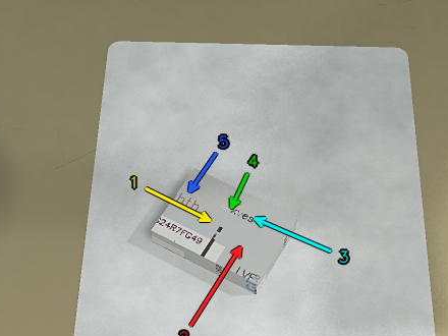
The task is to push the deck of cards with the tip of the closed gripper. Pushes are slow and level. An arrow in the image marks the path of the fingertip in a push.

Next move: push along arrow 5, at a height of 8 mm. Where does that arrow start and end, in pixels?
From (215, 153) to (189, 191)

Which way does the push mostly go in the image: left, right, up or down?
down

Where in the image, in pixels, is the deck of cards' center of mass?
(224, 229)

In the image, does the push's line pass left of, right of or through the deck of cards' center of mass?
Left of it

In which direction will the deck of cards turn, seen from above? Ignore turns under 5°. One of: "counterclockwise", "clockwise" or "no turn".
counterclockwise
